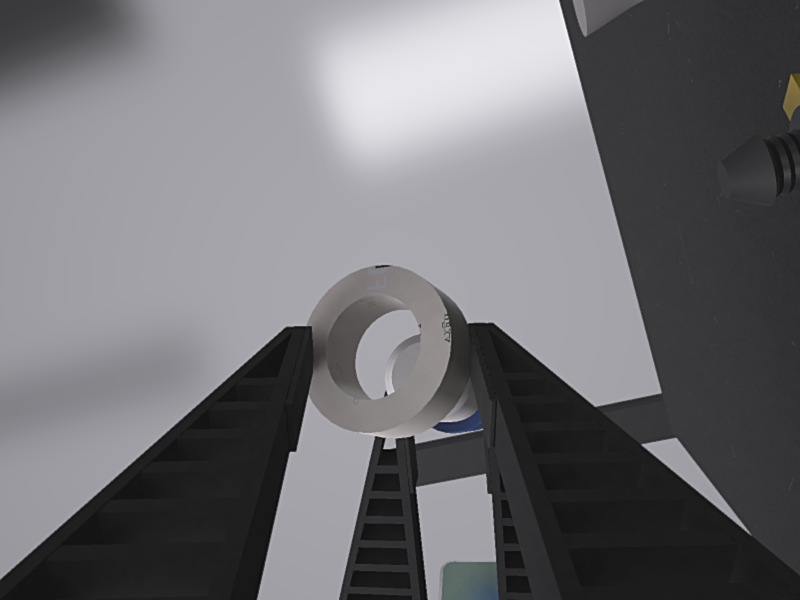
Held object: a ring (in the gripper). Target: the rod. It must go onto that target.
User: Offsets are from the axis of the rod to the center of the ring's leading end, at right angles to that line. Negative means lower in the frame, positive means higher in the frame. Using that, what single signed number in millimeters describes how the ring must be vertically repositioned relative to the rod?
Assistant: -3.0 mm
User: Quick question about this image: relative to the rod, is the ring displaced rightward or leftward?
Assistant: It's displaced leftward.
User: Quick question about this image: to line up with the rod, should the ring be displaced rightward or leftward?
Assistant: It should be displaced rightward.
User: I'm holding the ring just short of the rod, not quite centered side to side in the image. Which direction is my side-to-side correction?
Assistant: Rightward.
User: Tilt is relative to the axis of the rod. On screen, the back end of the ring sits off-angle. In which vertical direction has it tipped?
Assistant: Up
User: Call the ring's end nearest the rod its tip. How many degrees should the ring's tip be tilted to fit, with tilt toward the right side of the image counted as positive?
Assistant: -15°
